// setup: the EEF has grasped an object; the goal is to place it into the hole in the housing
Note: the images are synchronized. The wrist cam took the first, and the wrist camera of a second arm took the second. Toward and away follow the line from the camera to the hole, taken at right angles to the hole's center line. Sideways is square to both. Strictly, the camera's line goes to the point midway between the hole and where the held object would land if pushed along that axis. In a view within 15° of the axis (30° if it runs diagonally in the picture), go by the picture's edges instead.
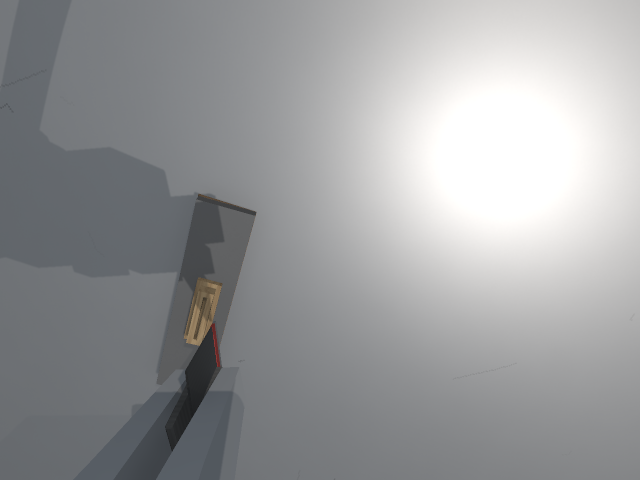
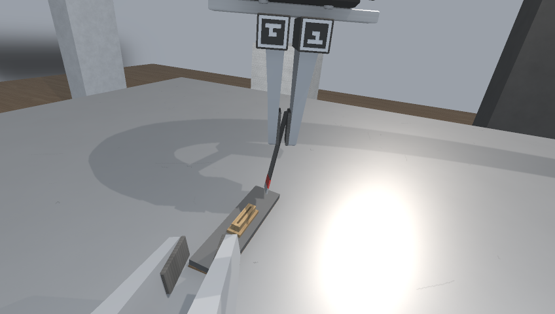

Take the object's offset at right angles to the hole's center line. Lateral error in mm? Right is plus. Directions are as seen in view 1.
10.9 mm
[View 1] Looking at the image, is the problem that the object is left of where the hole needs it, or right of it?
It's right of it.
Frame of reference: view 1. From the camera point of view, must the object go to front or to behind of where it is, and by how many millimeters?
To behind, 6.1 mm
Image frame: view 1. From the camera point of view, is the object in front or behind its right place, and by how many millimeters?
In front, 6.1 mm
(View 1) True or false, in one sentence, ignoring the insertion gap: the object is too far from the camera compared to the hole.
False, it is not too far from the camera.
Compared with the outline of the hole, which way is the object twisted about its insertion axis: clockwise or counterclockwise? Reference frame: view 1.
It's twisted counterclockwise.
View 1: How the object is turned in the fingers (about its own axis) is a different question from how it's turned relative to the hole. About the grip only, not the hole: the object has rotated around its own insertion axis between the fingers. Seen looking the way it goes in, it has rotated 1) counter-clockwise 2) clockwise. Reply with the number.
1
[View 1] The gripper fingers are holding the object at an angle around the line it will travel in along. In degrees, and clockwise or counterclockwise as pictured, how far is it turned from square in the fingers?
3 degrees, counterclockwise
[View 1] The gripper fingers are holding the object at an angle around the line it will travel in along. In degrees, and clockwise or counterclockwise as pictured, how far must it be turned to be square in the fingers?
3 degrees, clockwise
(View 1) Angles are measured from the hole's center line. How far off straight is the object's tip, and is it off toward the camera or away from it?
22°, away from the camera
